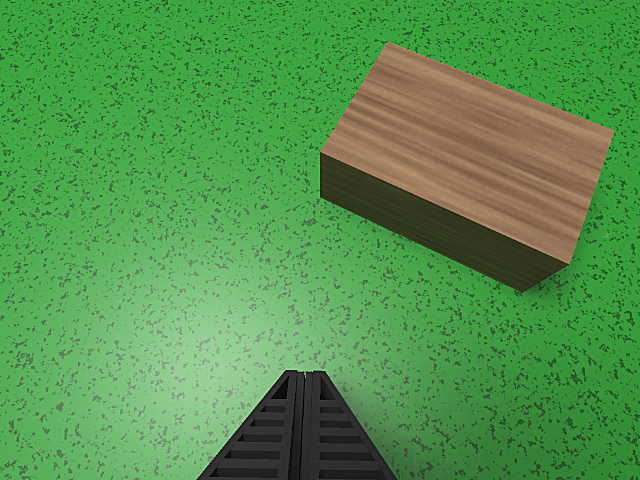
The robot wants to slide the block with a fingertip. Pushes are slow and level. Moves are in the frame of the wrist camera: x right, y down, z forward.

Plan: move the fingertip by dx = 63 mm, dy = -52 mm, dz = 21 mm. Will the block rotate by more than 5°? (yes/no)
yes
